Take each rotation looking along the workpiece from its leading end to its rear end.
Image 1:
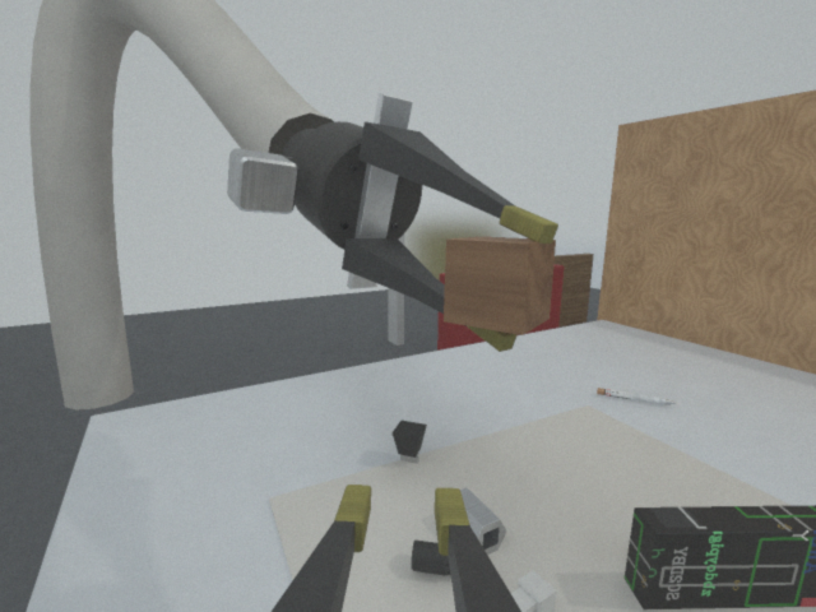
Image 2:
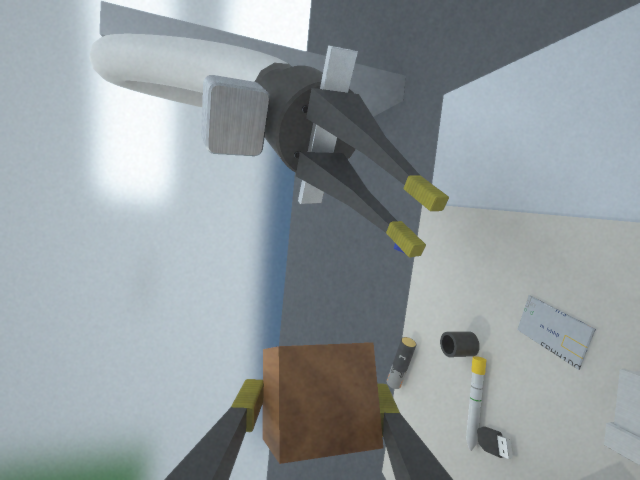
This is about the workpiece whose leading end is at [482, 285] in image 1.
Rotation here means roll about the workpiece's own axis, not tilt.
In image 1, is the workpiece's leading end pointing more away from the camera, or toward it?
Toward
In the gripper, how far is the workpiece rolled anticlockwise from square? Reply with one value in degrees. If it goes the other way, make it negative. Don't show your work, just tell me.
17
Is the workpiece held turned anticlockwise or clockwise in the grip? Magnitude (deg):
Anticlockwise, 17°
